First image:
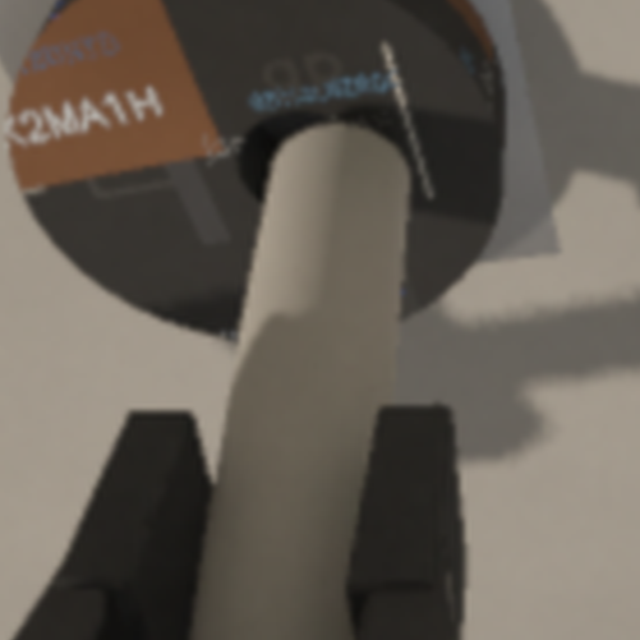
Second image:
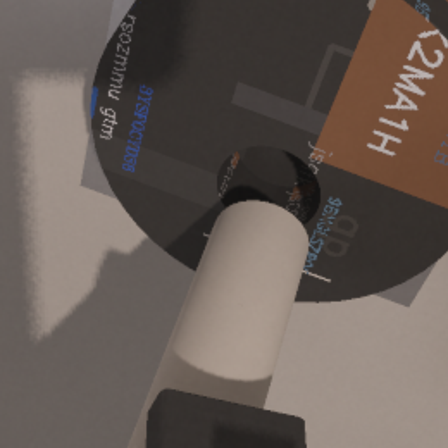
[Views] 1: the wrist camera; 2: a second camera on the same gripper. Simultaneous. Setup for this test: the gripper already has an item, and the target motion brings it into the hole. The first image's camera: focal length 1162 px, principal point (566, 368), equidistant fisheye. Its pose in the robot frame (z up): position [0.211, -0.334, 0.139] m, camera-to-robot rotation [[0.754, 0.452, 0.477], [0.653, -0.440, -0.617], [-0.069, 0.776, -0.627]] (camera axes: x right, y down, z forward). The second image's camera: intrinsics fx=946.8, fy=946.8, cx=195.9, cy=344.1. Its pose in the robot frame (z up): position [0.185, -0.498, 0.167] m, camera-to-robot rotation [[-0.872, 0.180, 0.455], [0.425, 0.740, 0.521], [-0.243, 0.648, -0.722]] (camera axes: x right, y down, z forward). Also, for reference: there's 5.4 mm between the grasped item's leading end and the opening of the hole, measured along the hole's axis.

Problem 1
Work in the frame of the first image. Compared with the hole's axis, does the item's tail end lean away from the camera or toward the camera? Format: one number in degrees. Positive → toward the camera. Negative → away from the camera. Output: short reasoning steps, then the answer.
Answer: If it were straight, the item would be seen about 42° from end-on
It's seen about 41° from end-on
Its tail end leans 42 - 41 = 1° toward the camera, so its leading end points away from the camera
=> 1

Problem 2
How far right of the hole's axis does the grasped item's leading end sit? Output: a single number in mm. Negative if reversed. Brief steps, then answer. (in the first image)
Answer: Leading end at (341, 179), hole at (305, 167)
Gap along the axis ≈ 5.4 mm
Pushed straight in, it lands at (346, 150)
Its miss has a component of 36.3 px right
Scale that way ≈ 8.11 px/mm
Offset = 36.3 / 8.11 = 4.5 mm
=> 4.5

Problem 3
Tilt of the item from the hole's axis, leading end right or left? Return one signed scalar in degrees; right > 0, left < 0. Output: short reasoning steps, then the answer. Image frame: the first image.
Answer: Leading end at (341, 179)
50 mm back along its center line: (295, 544)
If it were straight, that would be at (286, 547)
The difference has a component of 8.6 px right
At about 11.01 px/mm, that's 8.6 / 11.01 = 0.8 mm
Its tail end leans asin(0.8 / 50) = 1° that way, so its leading end points left
=> -1

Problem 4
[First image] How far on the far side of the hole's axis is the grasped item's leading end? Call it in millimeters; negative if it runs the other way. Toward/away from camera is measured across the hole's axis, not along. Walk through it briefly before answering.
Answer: The first image: leading end at (341, 179), hole at (305, 167)
The second image: leading end at (260, 239), hole at (268, 190)
Let g be the gap along the axis, d the offset away from the first image's camera, and s the offset to the right in the first image
s ≈ 4.5 mm
In the first image it looks 0.6 mm out along the axis: 0.66 g + 0.75 d - 0.02 s = 0.6
In the second image it looks 7.9 mm out along the axis: 0.63 g - 0.34 d + 0.7 s = 7.9
Solving: g = 5.4 mm, d = -3.9 mm
=> -3.9
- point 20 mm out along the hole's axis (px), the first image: (282, 284)
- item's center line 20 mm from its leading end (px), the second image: (232, 324)
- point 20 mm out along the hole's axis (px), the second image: (239, 270)
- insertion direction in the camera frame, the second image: [0.27, -0.71, 0.65]
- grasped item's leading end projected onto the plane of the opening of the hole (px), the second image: (267, 219)
